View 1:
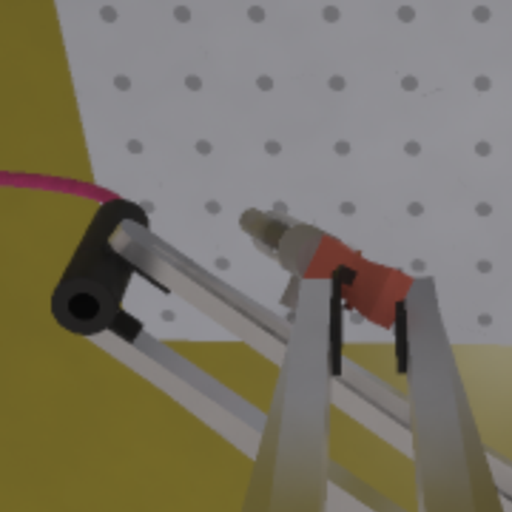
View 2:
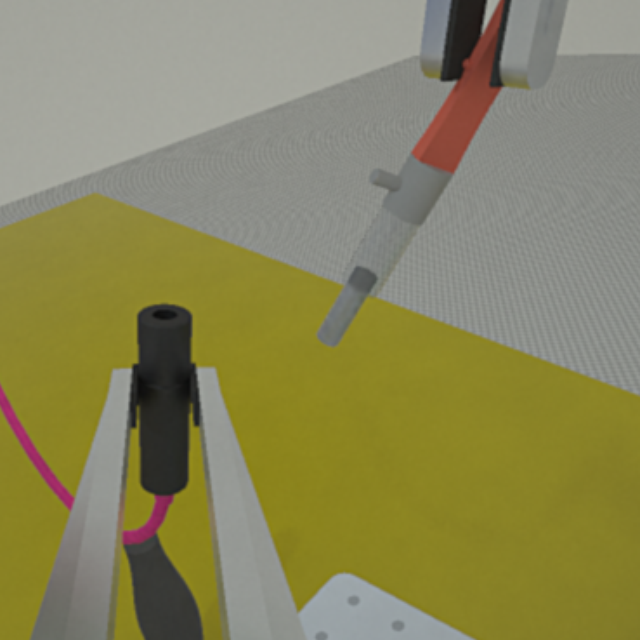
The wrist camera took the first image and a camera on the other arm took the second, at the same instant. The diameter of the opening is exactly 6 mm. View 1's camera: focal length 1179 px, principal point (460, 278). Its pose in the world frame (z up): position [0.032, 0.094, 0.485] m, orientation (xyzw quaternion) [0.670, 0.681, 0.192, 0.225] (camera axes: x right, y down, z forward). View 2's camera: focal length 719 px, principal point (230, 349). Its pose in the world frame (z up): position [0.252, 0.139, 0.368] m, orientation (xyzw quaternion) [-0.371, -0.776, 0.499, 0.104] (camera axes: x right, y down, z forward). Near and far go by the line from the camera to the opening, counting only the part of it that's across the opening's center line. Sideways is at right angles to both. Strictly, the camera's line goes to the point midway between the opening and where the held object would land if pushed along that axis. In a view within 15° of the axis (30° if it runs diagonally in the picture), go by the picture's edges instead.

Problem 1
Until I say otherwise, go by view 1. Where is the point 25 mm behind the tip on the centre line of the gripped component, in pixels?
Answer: (290, 242)
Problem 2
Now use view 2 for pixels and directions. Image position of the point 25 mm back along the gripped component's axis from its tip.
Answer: (384, 243)
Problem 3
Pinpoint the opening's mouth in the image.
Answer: (164, 314)
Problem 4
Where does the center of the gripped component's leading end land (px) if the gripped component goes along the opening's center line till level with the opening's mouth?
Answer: (326, 346)
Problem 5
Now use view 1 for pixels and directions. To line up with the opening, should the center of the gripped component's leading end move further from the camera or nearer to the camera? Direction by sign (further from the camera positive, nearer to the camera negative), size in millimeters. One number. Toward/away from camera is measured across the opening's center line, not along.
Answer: +29.0
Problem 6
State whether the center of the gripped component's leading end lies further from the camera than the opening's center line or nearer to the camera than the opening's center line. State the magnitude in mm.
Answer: 29.0 mm nearer
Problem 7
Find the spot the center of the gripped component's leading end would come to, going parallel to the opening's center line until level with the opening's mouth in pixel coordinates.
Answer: (252, 218)
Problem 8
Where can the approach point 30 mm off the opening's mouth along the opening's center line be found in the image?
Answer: (52, 375)
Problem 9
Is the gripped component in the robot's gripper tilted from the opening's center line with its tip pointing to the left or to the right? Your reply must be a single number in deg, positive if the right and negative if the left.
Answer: -14.2
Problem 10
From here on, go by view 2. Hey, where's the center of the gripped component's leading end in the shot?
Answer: (327, 339)
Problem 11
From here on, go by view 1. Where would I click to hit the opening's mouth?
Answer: (83, 306)
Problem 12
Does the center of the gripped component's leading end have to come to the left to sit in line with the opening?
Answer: Yes
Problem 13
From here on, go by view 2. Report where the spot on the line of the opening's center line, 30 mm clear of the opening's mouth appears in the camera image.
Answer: (165, 187)
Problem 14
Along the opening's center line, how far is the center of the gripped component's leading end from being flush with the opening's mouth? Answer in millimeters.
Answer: 1.8 mm
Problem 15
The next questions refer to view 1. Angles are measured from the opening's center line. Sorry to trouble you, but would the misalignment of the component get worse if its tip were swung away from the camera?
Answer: Yes
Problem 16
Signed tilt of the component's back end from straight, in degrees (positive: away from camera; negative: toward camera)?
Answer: -16.1°
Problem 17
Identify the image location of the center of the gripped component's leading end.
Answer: (252, 221)
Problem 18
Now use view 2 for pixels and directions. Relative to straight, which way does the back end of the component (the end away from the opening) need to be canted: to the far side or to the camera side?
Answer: Far side
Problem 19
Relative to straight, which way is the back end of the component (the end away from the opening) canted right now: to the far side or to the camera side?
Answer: Camera side
